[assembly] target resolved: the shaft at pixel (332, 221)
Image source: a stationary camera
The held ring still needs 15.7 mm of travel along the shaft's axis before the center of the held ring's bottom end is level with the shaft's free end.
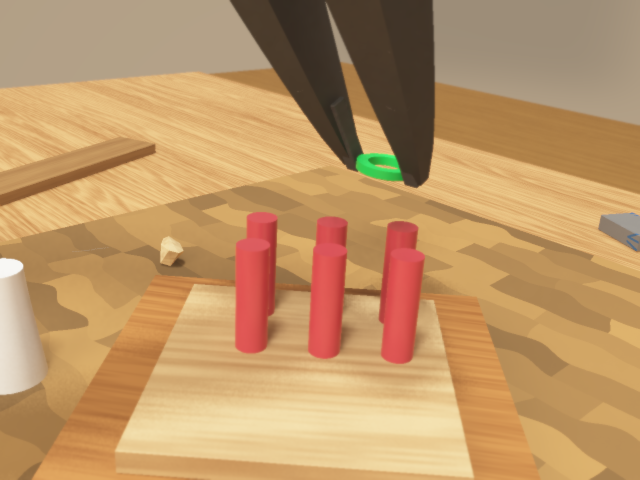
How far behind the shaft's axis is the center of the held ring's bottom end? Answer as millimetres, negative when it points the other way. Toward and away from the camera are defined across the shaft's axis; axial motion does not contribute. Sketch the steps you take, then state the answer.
Lower end at (385, 171), shaft at (332, 221)
Gap along the axis ≈ 15.7 mm
Pushed straight on, it lands at (382, 205)
Its miss has a component of 20.0 px away from the viewer
Scale that way ≈ 0.82 px/mm
Offset = 20.0 / 0.82 = 24.4 mm
So: 24.4

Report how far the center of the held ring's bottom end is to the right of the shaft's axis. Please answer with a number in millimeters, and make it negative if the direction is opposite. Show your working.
Lower end at (385, 171), shaft at (332, 221)
Gap along the axis ≈ 15.7 mm
Pushed straight on, it lands at (382, 205)
Its miss has a component of 48.6 px to the right
Scale that way ≈ 2.36 px/mm
Offset = 48.6 / 2.36 = 20.6 mm
So: 20.6

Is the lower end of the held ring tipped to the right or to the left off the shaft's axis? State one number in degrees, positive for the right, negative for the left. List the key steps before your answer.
Lower end at (385, 171)
10 mm back along its center line: (389, 149)
If it were straight, that would be at (387, 148)
The difference has a component of 1.6 px to the right
At about 2.36 px/mm, that's 1.6 / 2.36 = 0.7 mm
Its back end leans asin(0.7 / 10) = 4° that way, so its lower end points to the left
So: -4
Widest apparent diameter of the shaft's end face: 31 px
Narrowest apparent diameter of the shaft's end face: 11 px
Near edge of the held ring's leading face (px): (385, 180)
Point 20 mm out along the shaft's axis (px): (335, 175)
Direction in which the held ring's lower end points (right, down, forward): [-0.12, 0.91, 0.40]
